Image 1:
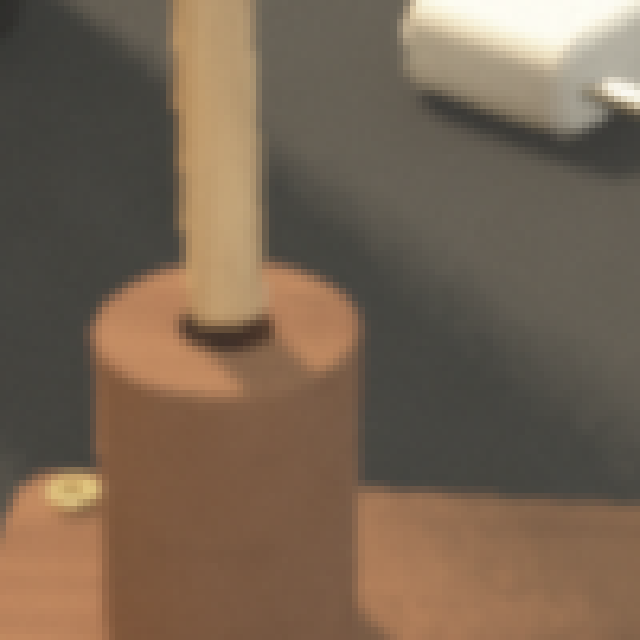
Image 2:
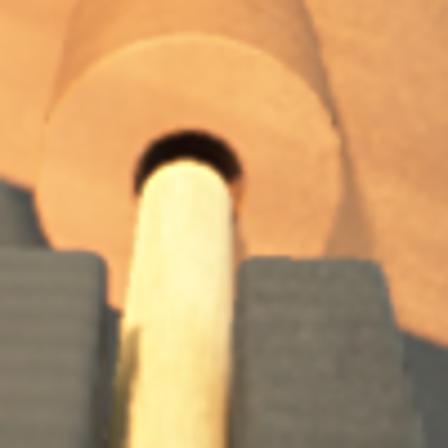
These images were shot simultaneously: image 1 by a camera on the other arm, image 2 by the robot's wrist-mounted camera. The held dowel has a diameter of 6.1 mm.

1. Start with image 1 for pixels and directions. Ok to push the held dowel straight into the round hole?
No. Tilt the held dowel's rear end 3.5° nearer to the camera, pivoting on its leading end. Shift the held dowel 0.0008 m further from the camera. Then guide it straight in.
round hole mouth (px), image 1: (227, 325)
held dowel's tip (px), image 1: (226, 313)
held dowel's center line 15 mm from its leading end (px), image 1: (218, 142)
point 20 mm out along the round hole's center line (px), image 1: (224, 104)
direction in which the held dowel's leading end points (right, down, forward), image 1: [-0.01, 0.92, 0.39]
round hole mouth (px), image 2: (189, 184)
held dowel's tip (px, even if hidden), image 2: (186, 204)
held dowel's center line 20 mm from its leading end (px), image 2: (178, 308)
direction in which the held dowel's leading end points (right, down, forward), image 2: [0.03, -0.17, 0.99]
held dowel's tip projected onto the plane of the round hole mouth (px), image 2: (186, 195)
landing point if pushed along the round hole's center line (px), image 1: (227, 330)
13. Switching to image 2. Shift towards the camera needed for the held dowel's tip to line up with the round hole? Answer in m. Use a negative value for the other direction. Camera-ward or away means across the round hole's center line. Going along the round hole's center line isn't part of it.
0.0008
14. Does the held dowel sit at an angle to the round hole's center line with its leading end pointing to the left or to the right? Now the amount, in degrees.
right, 0.9°
